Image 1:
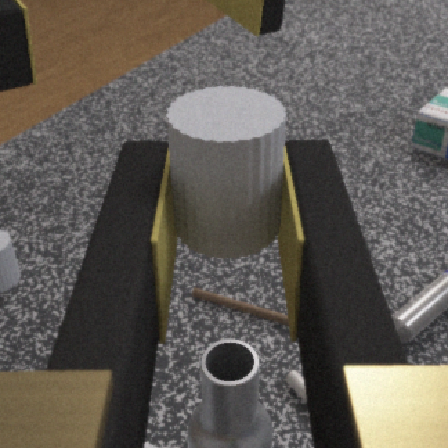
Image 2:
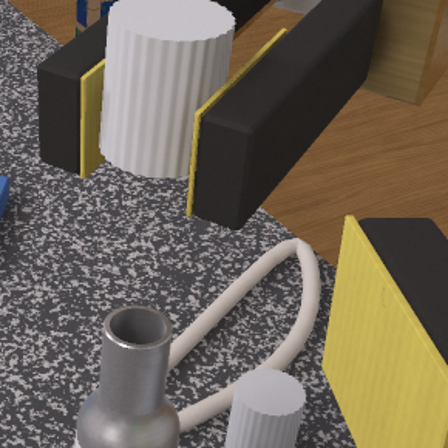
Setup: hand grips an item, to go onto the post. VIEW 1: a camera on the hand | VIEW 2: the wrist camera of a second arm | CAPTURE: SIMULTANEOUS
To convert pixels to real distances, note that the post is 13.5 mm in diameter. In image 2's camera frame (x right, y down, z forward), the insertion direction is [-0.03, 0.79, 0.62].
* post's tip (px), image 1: x=229, y=361
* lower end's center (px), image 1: x=227, y=223
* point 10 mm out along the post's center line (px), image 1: x=229, y=330
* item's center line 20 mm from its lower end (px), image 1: x=226, y=131
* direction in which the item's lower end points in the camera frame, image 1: [0.00, 0.82, 0.58]
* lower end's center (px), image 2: x=157, y=148
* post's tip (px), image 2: x=138, y=326
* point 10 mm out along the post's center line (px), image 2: x=142, y=284
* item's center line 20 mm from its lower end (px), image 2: x=169, y=37
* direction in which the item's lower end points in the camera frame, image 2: [-0.04, 0.79, 0.61]
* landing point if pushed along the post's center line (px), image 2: x=139, y=326
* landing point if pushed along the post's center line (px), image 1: x=228, y=361

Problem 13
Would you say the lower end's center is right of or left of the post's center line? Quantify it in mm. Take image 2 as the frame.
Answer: right, 0.3 mm
